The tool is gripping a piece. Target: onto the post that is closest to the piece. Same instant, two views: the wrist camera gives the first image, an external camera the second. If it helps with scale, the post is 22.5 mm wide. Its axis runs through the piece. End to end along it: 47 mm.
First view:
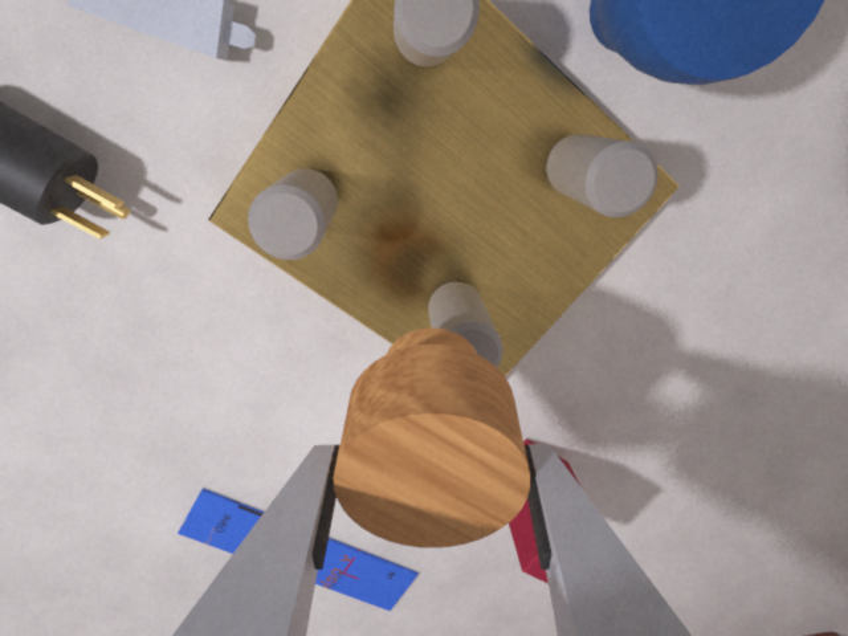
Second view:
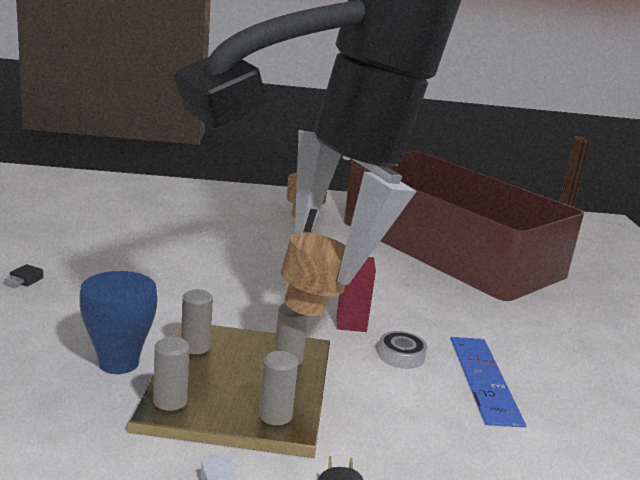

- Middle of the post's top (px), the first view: [470, 355]
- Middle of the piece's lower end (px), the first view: [431, 367]
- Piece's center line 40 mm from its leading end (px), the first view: [431, 463]
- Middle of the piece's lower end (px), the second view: [304, 305]
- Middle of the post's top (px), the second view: [293, 307]
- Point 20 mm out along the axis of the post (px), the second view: [296, 283]
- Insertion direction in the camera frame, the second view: [-0.10, 0.92, 0.38]
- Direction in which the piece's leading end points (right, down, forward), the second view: [-0.28, 0.90, 0.34]
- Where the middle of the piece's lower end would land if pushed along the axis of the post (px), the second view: [303, 315]
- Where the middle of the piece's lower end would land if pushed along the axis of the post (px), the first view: [430, 355]
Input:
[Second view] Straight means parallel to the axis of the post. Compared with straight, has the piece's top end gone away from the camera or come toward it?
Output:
Away
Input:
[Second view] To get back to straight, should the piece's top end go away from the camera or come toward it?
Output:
Toward
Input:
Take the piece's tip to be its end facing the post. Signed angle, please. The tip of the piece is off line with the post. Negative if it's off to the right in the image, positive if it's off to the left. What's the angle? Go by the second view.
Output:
10°
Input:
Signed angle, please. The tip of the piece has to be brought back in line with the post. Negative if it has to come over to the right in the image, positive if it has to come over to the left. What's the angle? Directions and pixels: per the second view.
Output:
-10°
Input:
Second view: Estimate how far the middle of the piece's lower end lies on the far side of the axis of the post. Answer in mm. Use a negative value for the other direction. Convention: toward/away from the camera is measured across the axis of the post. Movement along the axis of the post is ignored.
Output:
-11.4
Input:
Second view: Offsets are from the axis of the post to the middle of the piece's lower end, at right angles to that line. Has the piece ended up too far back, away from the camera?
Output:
No
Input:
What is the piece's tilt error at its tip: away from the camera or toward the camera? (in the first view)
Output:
The tip is off by 9° toward the camera.
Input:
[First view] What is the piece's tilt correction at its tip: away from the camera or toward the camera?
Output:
The tip needs 9° away from the camera.
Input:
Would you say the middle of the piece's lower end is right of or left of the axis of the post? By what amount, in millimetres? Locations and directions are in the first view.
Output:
Left, 13.3 mm
